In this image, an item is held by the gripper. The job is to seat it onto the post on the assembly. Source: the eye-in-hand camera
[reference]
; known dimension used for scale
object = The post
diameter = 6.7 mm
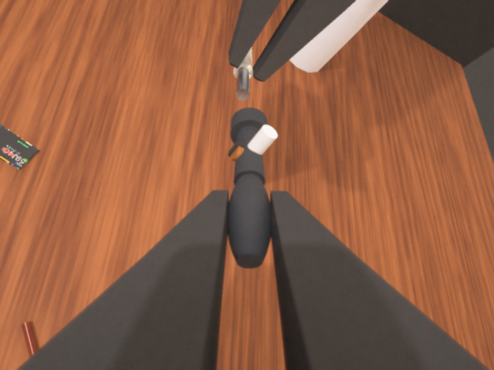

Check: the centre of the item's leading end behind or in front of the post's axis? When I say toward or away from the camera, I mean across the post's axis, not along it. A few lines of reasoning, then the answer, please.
Leading end at (249, 122), post at (243, 94)
Gap along the axis ≈ 20.9 mm
Pushed straight on, it lands at (248, 97)
Its miss has a component of 2.2 px away from the viewer
Scale that way ≈ 1.77 px/mm
Offset = 2.2 / 1.77 = 1.2 mm
Answer: behind
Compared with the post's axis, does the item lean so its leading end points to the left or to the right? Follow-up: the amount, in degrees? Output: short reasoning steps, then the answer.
Leading end at (249, 122)
50 mm back along its center line: (249, 206)
If it were straight, that would be at (250, 205)
The difference has a component of 1.5 px to the left
At about 2.79 px/mm, that's 1.5 / 2.79 = 0.5 mm
Its tail end leans asin(0.5 / 50) = 1° that way, so its leading end points to the right
Answer: right, 1 degree
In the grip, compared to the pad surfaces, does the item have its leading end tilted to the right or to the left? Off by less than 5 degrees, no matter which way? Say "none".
none
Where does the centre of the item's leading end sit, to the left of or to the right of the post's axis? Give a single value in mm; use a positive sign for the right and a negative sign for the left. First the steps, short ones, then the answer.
Leading end at (249, 122), post at (243, 94)
Gap along the axis ≈ 20.9 mm
Pushed straight on, it lands at (248, 97)
Its miss has a component of 5.8 px to the right
Scale that way ≈ 2.03 px/mm
Offset = 5.8 / 2.03 = 2.9 mm
Answer: 2.9
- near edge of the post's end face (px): (242, 88)
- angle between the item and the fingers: 25 degrees
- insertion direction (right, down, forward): [-0.01, -0.72, 0.70]
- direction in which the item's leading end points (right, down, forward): [0.00, -0.73, 0.69]
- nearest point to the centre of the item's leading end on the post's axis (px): (242, 120)
